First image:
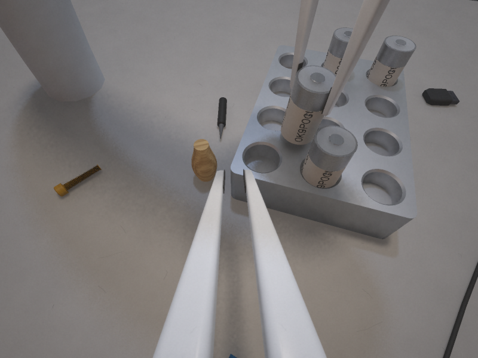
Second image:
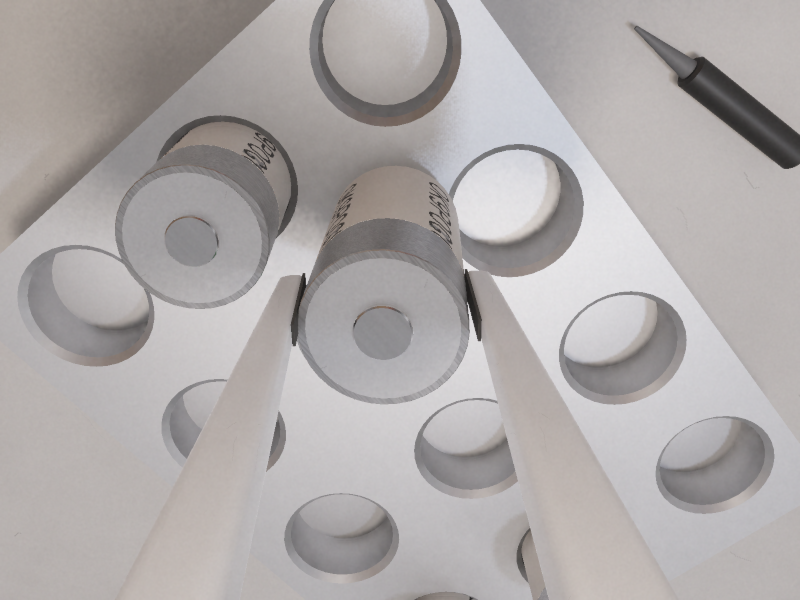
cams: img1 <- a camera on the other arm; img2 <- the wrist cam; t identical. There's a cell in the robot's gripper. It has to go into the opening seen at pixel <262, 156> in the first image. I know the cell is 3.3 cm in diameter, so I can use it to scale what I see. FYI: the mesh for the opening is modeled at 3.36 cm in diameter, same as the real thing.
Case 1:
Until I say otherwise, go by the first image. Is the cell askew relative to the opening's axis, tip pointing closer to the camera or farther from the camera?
farther

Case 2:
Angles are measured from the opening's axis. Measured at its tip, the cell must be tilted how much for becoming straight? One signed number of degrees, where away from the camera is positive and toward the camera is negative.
-2°

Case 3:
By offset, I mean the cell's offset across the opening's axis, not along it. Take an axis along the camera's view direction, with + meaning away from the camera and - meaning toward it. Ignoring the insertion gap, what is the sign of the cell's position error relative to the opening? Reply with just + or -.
+

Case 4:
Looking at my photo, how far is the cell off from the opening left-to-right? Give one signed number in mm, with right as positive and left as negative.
+27.1 mm
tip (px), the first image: (297, 131)
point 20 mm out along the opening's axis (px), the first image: (264, 142)
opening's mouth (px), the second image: (385, 50)
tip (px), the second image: (395, 227)
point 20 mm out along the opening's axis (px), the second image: (386, 60)
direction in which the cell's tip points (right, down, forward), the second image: [0.03, -0.41, 0.91]
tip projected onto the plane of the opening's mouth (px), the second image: (395, 219)
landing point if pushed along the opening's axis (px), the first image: (296, 136)
